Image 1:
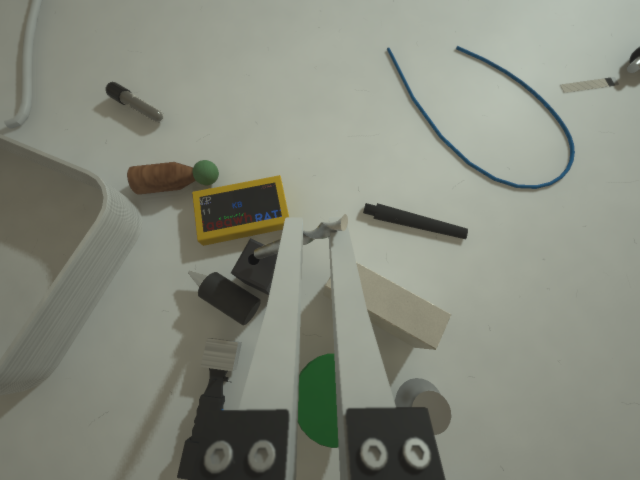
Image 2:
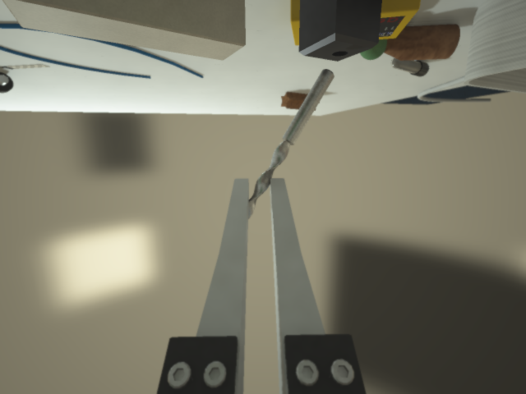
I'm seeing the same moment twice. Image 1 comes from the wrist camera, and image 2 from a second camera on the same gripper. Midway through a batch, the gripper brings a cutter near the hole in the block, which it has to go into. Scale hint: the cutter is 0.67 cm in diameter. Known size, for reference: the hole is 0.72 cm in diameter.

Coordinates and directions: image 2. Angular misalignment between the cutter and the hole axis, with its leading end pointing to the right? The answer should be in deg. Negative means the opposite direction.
28.2

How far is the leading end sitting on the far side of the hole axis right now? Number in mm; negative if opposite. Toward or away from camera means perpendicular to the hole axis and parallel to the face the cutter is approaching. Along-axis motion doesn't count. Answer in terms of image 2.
0.3

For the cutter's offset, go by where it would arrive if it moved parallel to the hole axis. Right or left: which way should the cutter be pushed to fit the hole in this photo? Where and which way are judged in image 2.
It should be pushed to the right.

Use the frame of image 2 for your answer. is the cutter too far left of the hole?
yes

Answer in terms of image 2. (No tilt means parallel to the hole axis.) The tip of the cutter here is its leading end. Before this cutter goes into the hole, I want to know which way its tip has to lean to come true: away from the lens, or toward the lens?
Toward the lens

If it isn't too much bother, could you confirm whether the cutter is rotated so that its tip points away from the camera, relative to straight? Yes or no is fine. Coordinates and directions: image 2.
Yes
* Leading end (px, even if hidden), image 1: (258, 253)
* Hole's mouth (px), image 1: (253, 259)
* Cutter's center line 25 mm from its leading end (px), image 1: (276, 247)
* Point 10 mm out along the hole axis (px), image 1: (250, 255)
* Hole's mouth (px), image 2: (340, 53)
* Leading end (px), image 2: (328, 72)
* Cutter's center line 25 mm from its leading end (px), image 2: (301, 118)
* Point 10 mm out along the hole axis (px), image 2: (338, 77)
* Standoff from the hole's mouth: 7.7 mm
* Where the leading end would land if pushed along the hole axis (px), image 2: (329, 54)
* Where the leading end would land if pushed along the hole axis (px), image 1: (261, 256)

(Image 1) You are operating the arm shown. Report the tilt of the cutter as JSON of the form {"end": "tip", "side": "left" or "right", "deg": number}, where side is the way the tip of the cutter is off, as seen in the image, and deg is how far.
{"end": "tip", "side": "left", "deg": 31.2}

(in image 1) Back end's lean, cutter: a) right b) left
a

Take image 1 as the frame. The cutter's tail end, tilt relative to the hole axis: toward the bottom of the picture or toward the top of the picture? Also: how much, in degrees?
Down, 5.2°

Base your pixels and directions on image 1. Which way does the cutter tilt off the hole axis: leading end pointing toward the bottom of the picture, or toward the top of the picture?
Up
